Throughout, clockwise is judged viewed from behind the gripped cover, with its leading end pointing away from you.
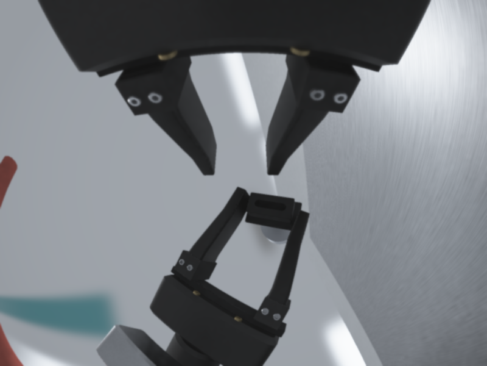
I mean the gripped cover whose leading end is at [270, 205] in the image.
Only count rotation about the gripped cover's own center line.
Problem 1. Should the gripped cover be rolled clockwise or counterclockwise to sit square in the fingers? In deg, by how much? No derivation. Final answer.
12.0° counterclockwise
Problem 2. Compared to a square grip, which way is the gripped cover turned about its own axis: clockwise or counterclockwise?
Clockwise
